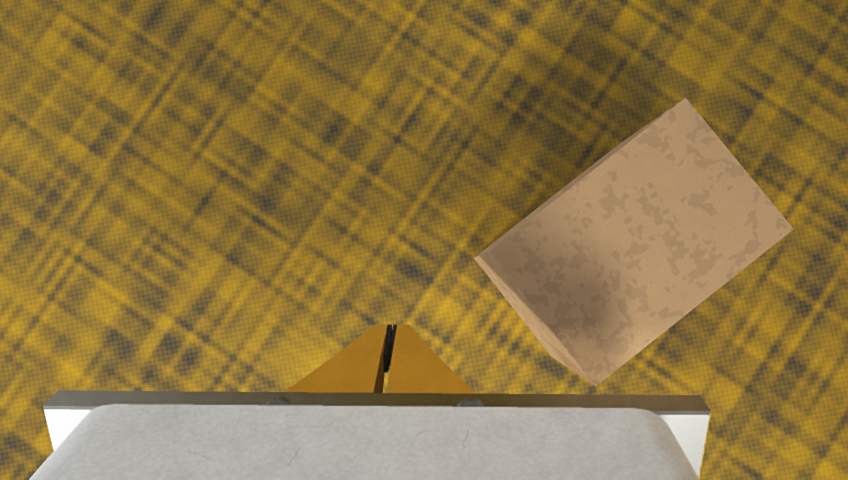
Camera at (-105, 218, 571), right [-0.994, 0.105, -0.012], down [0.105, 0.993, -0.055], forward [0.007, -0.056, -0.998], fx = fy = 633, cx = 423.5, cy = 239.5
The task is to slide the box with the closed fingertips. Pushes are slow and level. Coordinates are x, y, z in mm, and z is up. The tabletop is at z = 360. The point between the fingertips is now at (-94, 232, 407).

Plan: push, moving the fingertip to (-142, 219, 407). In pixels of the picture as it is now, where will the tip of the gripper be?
(574, 263)

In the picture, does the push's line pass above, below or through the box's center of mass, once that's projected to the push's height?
Through it

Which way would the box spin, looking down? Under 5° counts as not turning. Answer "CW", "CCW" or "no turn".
no turn

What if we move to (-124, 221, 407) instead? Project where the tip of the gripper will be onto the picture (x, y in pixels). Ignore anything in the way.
(503, 277)

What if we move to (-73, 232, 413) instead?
(309, 343)
